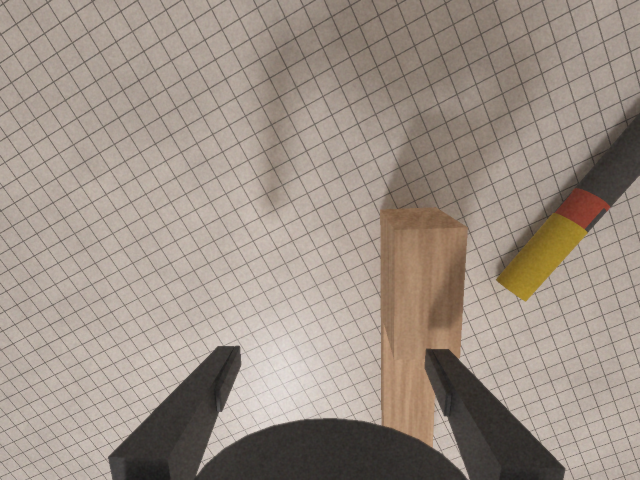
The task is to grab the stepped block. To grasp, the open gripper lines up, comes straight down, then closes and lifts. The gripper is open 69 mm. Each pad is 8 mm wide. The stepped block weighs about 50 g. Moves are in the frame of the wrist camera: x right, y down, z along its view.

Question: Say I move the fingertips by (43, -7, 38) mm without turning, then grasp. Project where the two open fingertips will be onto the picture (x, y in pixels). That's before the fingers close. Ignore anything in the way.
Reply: (347, 314) and (492, 316)

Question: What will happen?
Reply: It's held firmly, and lifts cleanly.
